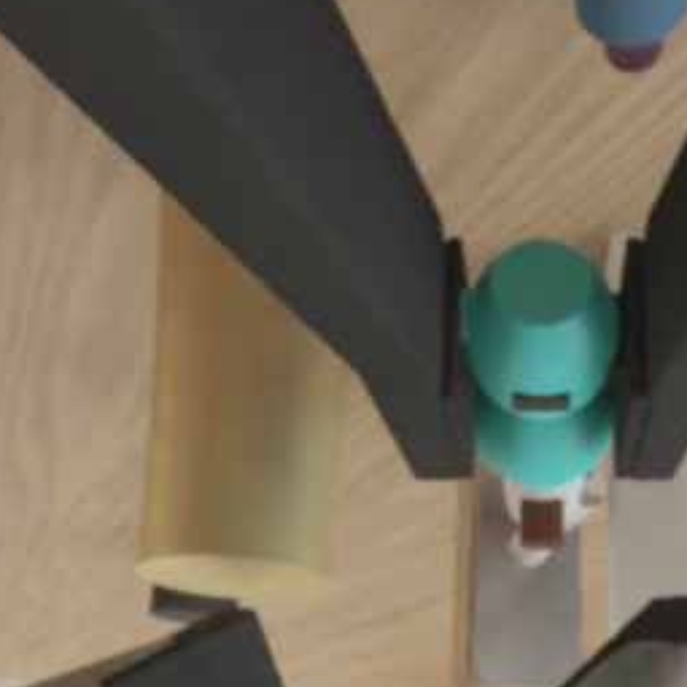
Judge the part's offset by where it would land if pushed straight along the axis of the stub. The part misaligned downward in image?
Yes
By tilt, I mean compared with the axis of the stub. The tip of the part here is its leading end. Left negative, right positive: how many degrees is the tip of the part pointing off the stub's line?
14.4°
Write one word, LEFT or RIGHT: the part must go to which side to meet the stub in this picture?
RIGHT
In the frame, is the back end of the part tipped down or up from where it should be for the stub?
up
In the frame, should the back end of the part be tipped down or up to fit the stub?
down
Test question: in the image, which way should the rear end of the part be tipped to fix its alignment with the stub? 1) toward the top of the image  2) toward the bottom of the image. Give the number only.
2
